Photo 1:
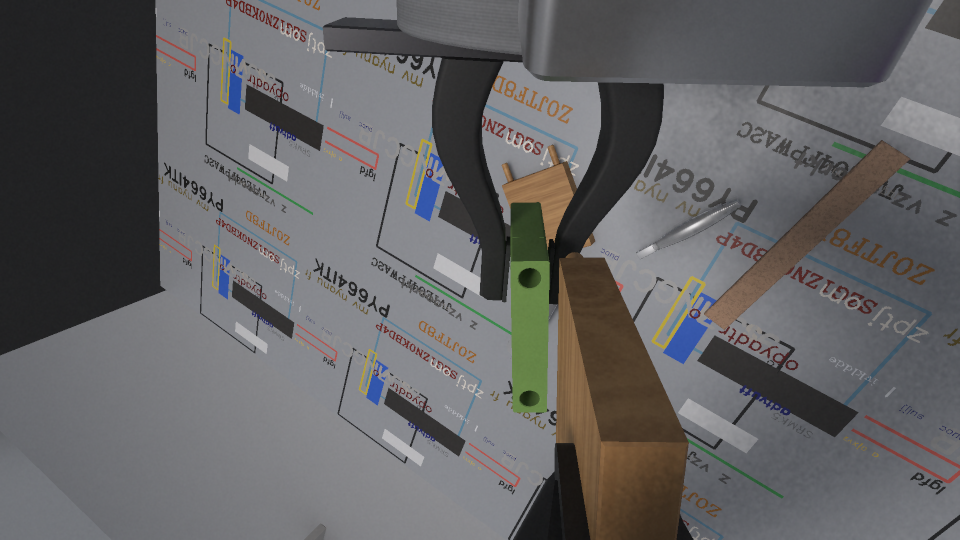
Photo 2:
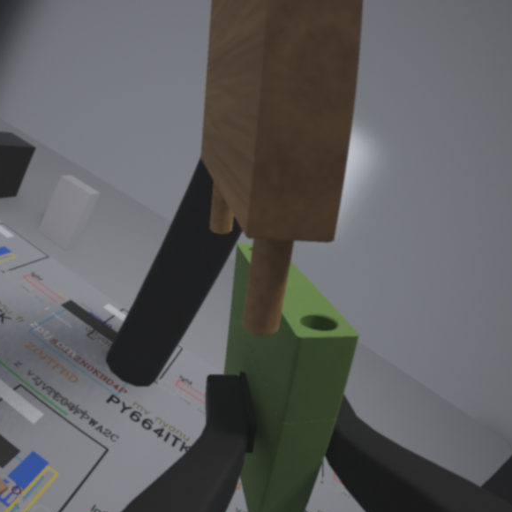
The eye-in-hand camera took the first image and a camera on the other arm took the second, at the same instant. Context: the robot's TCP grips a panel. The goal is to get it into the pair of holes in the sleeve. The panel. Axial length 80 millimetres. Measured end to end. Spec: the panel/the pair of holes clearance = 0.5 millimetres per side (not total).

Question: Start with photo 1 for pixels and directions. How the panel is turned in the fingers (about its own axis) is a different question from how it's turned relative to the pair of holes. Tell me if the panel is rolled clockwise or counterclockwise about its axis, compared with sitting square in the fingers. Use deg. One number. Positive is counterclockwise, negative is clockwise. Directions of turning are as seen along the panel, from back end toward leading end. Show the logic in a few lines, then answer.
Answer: Across its leading end, its midline runs from (563, 331) to (581, 331)
Square in the fingers, that would run from (563, 331) to (581, 331)
So it's rolled about 0°
=> 0

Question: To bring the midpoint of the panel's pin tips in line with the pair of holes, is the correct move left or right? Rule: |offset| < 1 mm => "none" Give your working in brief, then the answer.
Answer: Leading end at (572, 331), pair of holes at (529, 342)
Gap along the axis ≈ 3.8 mm
Pushed straight in, it lands at (570, 323)
Its miss has a component of 42.7 px right
Scale that way ≈ 3.54 px/mm
Offset = 42.7 / 3.54 = 12.1 mm
=> Left

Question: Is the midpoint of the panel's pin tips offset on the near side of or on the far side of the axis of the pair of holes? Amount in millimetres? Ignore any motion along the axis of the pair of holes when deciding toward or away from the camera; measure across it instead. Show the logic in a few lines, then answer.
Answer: Photo 1: leading end at (572, 331), pair of holes at (529, 342)
Photo 2: leading end at (235, 267), pair of holes at (283, 277)
Let g be the gap along the axis, d the offset away from photo 1's camera, and s the offset to the right in photo 1
s ≈ 12.1 mm
In photo 1 it looks -2.6 mm out along the axis: 0.56 g + 0.83 d - 0.06 s = -2.6
In photo 2 it looks 0.6 mm out along the axis: 0.95 g + 0.29 d - 0.14 s = 0.6
Solving: g = 3.9 mm, d = -4.9 mm
=> 4.9 mm to the near side

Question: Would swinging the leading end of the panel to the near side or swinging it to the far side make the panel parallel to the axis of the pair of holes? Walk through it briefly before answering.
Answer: Leading end at (572, 331)
50 mm back along its center line: (598, 454)
If it were straight, that would be at (598, 473)
The difference has a component of 17.6 px to the near side
At about 3.87 px/mm, that's 17.6 / 3.87 = 4.5 mm
Its back end leans asin(4.5 / 50) = 5° that way, so its leading end points to the far side
=> Near side

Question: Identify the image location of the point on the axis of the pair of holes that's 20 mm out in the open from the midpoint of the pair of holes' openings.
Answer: (532, 386)

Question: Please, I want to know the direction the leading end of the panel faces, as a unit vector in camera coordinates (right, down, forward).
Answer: [0.06, -0.36, 0.93]

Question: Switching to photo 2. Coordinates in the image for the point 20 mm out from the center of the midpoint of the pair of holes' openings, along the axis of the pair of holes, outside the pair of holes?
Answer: (294, 179)

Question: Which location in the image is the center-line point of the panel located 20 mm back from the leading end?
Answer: (247, 158)

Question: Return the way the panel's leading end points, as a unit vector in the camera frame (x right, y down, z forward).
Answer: [-0.06, 0.92, 0.39]

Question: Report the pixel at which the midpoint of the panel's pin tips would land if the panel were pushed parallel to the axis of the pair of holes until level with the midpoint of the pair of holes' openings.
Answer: (233, 287)
